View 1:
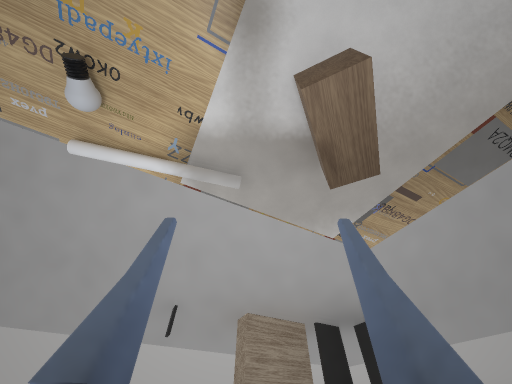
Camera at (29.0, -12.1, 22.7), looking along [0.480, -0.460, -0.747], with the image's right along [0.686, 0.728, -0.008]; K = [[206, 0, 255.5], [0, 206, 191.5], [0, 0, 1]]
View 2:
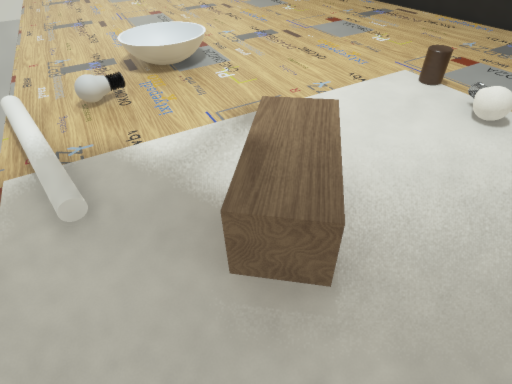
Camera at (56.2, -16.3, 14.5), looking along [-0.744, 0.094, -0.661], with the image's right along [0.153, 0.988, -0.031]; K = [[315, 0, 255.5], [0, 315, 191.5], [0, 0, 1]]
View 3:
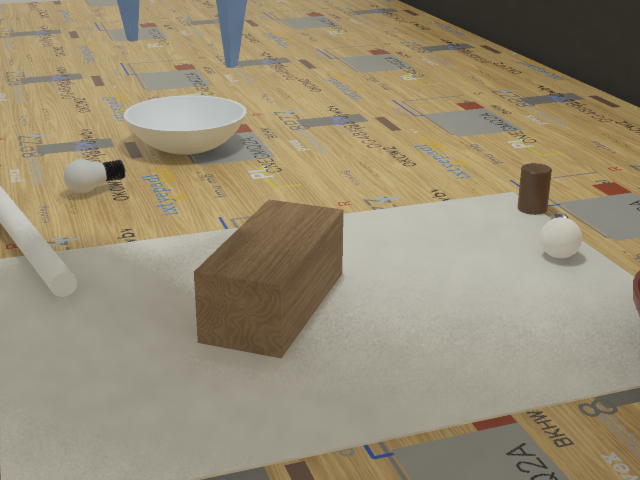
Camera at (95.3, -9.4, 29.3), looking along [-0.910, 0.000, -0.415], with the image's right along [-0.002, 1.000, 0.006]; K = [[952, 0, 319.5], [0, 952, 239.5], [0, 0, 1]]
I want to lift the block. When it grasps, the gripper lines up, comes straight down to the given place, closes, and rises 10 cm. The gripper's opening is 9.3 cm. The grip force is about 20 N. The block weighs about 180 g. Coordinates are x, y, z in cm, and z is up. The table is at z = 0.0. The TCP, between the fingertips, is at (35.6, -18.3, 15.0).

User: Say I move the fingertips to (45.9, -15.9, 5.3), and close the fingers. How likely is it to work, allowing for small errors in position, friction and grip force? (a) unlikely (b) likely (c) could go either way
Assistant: a

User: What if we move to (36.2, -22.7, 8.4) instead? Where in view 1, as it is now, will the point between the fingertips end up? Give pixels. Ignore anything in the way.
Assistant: (226, 189)

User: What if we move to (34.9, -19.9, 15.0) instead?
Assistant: (229, 226)
